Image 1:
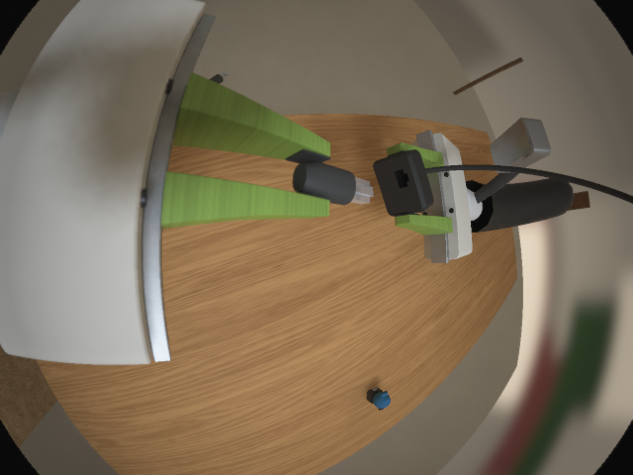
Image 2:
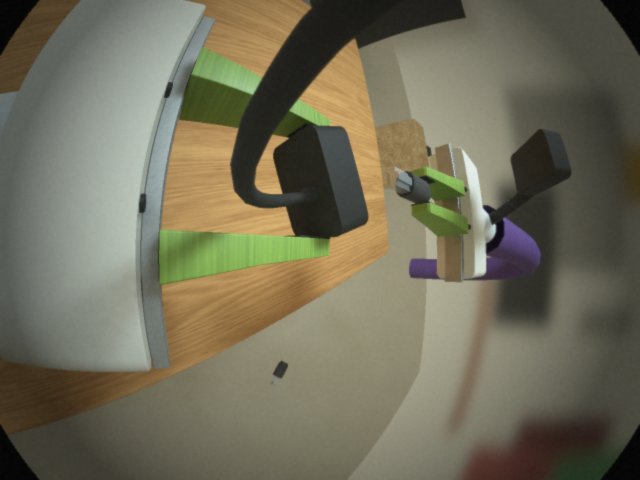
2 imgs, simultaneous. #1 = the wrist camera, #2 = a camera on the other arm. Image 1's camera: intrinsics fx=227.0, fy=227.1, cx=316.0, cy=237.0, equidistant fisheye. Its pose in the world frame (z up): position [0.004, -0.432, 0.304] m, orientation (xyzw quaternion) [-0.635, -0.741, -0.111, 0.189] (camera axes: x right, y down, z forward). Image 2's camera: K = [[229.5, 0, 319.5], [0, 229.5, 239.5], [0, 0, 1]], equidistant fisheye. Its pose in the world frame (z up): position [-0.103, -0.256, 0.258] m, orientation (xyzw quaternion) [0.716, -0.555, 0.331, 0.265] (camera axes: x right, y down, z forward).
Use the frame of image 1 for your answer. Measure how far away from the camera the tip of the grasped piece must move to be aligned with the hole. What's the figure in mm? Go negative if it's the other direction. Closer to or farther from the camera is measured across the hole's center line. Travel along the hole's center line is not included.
-1
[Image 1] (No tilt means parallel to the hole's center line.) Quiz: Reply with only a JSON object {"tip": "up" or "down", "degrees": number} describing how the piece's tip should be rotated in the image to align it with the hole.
{"tip": "up", "degrees": 23.2}
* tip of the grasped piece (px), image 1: (365, 193)
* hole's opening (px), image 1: (401, 179)
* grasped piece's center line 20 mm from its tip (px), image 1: (338, 186)
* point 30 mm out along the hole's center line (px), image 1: (377, 188)
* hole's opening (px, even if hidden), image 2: (343, 187)
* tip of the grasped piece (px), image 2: (390, 176)
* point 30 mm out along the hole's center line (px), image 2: (381, 178)
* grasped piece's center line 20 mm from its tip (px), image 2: (408, 186)
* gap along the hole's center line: 41 mm
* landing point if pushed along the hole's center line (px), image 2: (342, 187)
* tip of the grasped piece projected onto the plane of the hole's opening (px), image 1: (400, 179)
